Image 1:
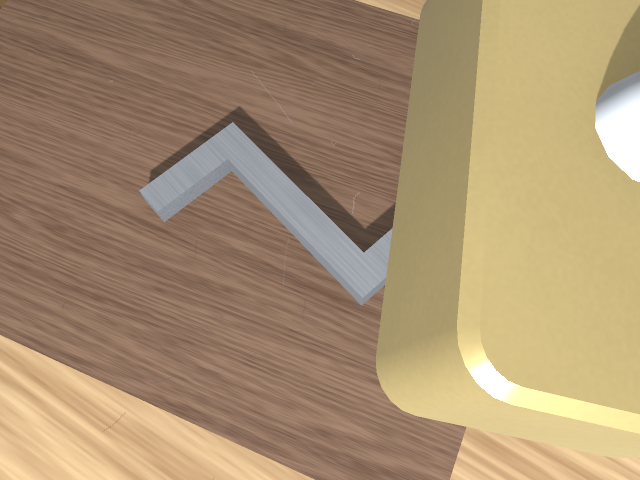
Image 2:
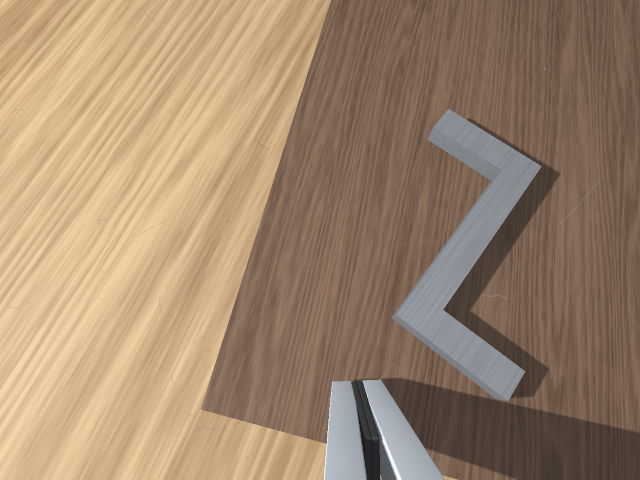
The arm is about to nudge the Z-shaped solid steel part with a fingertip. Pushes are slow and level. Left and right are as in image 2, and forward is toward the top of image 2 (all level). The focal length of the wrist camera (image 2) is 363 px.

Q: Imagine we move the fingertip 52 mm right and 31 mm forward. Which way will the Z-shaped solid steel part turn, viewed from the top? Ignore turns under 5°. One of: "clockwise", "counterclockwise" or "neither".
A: counterclockwise

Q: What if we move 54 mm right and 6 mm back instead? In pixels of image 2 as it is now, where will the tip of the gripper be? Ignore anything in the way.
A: [480, 413]

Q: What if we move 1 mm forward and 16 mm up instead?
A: [361, 400]
